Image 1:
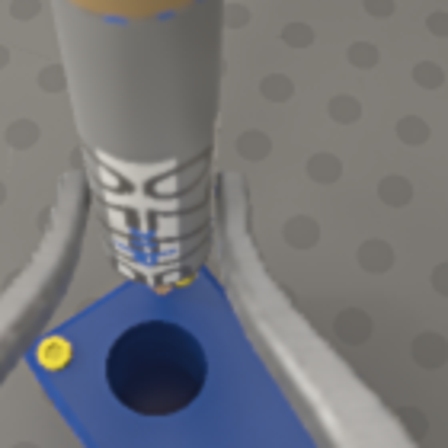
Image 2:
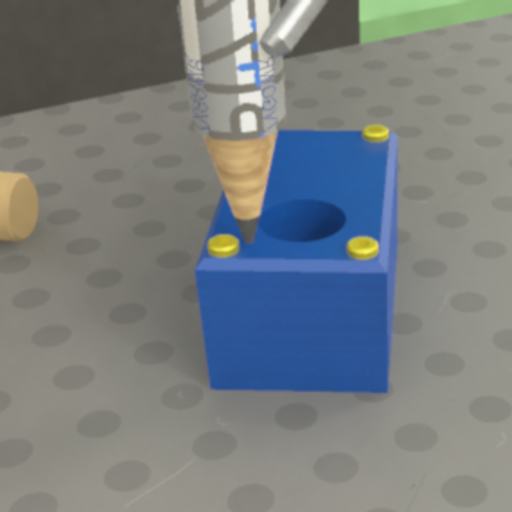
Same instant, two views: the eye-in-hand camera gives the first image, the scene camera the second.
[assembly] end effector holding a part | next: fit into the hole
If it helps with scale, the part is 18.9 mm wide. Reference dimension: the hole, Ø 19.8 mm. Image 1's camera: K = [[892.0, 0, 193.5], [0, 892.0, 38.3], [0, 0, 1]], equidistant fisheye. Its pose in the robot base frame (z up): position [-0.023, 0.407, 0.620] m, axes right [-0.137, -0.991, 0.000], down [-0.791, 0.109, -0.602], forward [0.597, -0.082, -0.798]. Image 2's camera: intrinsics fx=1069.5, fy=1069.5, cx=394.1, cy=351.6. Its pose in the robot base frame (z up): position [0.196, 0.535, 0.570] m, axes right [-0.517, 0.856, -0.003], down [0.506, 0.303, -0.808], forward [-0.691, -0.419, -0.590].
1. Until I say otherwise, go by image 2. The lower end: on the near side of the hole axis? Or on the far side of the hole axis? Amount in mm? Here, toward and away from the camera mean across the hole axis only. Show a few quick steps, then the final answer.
Image 2: lower end at (249, 241), hole at (302, 220)
Image 1: lower end at (162, 291), hole at (156, 367)
Let g be the gap along the axis, d the offset away from image 2's camera, and s the offset to the right in image 2
s ≈ -12.0 mm
In image 2 it looks -4.0 mm out along the axis: 0.88 g + 0.48 d + 0.01 s = -4.0
In image 1 it looks 15.0 mm out along the axis: 0.28 g - 0.76 d - 0.59 s = 15.0
Solving: g = 1.1 mm, d = -10.0 mm
Final answer: near side, 10.0 mm

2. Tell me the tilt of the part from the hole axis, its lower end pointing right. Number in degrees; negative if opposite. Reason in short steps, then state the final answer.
Lower end at (249, 241)
50 mm back along its center line: (229, 10)
If it were straight, that would be at (227, 11)
The difference has a component of 2.6 px right
At about 5.33 px/mm, that's 2.6 / 5.33 = 0.5 mm
Its rear end leans asin(0.5 / 50) = 1° that way, so its lower end points left
Final answer: -1
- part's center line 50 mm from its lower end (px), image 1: (152, 176)
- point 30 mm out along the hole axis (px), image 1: (149, 317)
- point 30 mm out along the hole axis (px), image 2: (294, 93)
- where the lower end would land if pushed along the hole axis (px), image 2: (249, 246)
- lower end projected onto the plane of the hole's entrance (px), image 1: (162, 293)
